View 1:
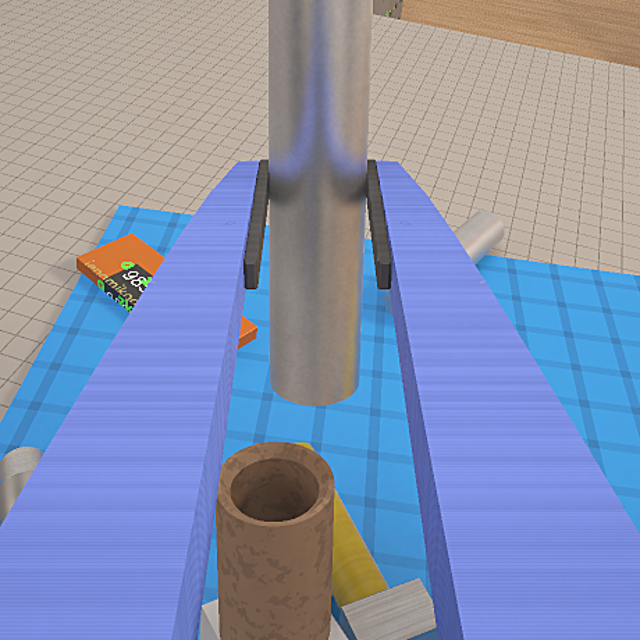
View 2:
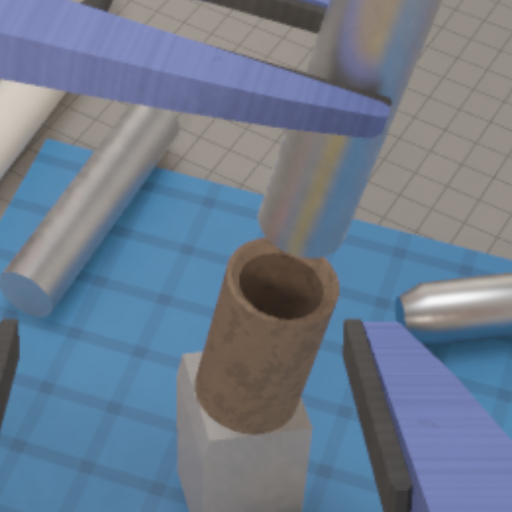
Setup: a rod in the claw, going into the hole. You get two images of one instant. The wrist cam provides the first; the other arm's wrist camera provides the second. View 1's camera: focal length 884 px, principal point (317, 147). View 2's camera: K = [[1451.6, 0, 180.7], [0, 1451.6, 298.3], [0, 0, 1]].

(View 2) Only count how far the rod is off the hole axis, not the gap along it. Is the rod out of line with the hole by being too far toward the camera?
Yes

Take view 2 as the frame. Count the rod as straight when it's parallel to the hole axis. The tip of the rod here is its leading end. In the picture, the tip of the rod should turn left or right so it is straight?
right

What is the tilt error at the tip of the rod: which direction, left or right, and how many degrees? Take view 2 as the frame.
Left, 2°

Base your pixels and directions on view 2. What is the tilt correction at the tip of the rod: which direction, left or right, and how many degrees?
Right, 2°
